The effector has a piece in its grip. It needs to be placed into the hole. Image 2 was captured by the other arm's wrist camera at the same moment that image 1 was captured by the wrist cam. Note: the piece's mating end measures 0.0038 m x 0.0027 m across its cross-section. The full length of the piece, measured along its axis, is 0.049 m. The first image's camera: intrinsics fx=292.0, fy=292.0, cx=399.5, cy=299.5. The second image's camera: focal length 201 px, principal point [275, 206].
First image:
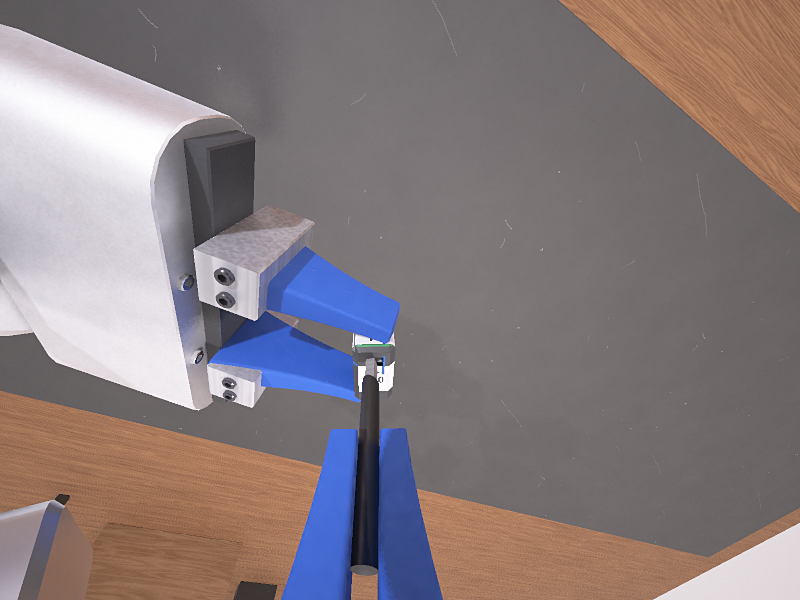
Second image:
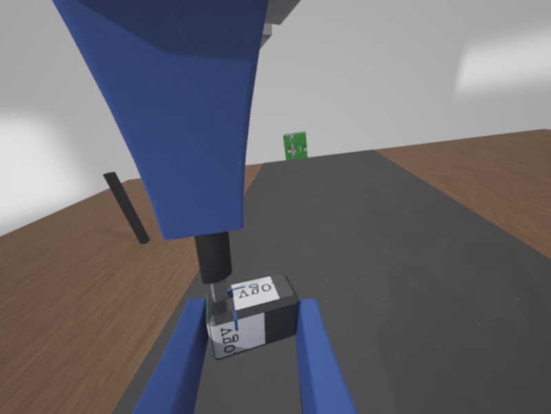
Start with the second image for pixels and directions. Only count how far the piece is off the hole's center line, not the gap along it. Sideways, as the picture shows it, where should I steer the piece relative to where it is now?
Further right
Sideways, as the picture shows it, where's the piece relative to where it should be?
Too far left
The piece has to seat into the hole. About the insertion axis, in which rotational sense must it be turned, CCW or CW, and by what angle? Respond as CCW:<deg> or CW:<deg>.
CW:17
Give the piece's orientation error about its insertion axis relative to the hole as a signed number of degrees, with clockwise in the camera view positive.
-17°
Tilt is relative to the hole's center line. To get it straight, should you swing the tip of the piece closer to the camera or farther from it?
closer
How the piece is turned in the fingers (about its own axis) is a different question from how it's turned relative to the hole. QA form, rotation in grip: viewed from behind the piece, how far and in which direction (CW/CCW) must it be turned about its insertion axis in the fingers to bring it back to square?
17° CW
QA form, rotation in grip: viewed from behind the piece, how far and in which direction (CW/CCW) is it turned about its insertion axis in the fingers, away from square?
17° CCW
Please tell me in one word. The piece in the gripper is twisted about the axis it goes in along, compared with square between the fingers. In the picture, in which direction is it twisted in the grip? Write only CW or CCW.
CCW
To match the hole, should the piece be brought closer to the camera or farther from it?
Farther
